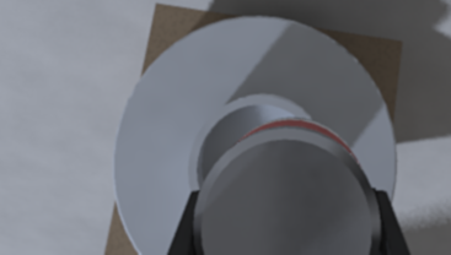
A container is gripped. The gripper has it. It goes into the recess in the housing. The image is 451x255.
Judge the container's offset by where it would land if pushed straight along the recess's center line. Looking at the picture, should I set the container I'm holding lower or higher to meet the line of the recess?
higher
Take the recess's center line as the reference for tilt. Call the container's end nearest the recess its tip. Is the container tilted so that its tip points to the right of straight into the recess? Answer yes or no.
yes
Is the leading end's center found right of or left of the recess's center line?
Right
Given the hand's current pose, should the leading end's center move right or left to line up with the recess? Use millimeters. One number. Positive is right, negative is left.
-10.5
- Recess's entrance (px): (259, 168)
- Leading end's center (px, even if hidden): (292, 189)
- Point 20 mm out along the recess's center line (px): (255, 179)
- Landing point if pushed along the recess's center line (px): (291, 172)
